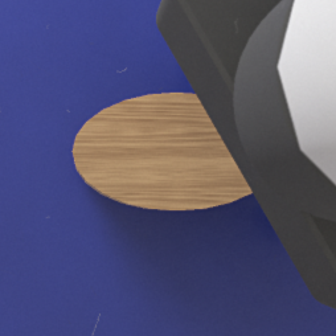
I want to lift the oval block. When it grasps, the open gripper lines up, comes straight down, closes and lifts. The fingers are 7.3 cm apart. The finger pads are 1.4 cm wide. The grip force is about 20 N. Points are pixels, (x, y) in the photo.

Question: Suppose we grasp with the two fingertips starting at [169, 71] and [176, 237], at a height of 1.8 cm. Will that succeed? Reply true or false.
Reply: true
